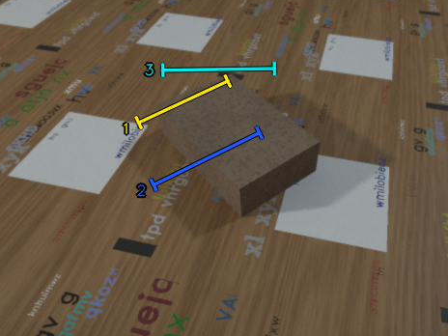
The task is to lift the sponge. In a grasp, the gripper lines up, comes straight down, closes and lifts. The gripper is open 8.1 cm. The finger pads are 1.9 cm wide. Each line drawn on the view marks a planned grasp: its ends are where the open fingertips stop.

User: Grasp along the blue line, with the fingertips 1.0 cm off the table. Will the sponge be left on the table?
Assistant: Yes.
